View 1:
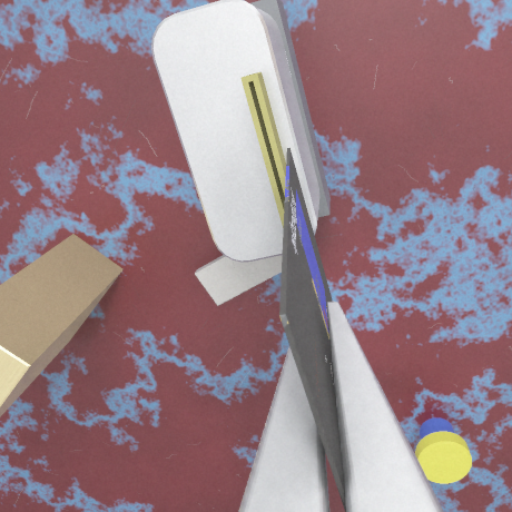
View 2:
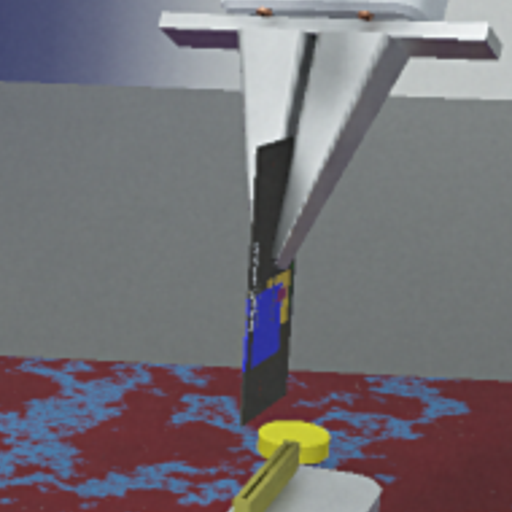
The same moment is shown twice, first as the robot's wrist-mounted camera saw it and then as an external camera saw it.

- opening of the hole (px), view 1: (273, 166)
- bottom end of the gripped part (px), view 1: (311, 229)
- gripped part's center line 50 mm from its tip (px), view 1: (318, 321)
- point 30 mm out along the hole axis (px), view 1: (261, 190)
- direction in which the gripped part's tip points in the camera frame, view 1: [-0.02, -0.42, 0.91]
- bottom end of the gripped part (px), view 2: (263, 410)
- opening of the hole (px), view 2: (268, 469)
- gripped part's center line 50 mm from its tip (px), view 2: (273, 255)
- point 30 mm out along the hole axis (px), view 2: (276, 378)
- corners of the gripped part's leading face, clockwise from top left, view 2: (240, 426), (282, 395), (285, 395), (243, 426)
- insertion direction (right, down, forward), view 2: [-0.02, 0.92, 0.38]
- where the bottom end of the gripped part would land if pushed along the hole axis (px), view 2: (260, 445)
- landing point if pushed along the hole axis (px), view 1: (312, 217)
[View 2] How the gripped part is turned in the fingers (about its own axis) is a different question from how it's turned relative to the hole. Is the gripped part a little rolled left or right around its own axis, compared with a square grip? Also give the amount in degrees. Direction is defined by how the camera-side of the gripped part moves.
right, 10°
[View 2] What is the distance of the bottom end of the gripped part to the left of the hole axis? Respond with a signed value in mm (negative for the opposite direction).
3
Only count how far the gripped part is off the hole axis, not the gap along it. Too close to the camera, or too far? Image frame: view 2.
Too far.
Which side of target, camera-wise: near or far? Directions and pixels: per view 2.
Far.
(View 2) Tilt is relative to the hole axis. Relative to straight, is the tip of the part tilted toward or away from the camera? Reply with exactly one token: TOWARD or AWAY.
TOWARD
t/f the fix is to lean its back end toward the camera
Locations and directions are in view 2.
true
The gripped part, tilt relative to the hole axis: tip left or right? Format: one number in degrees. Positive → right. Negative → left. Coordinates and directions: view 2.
1
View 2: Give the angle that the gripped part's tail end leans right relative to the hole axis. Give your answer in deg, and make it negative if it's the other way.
-1
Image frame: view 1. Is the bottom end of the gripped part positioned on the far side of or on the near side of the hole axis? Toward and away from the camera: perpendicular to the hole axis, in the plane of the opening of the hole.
far side
